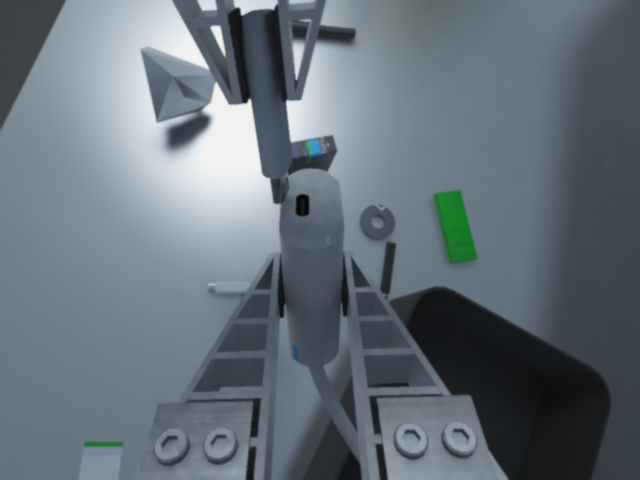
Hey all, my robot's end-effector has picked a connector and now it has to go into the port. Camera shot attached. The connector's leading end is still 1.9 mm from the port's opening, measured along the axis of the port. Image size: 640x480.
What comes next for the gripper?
Swing the connector's rear end 3° to the right and 5° nearer to the camera, pivoting on its tip. Turn it 10° anticlockwise, as seen from its rear end. Shift the connector 4.7 mm to the right and 1.4 mm nearer to the camera. Then guide it straight in.

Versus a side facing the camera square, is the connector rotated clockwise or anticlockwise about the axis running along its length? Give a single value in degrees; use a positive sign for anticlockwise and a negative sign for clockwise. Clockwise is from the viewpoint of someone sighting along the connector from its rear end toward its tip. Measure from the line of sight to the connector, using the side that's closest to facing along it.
-17

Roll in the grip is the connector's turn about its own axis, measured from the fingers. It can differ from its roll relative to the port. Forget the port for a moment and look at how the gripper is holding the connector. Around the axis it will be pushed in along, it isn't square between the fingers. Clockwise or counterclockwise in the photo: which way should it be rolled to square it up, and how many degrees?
counterclockwise, 10 degrees
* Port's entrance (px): (302, 205)
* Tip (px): (281, 195)
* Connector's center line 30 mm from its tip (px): (263, 57)
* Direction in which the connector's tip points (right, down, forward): [0.06, 0.81, 0.58]
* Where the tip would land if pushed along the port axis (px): (281, 202)
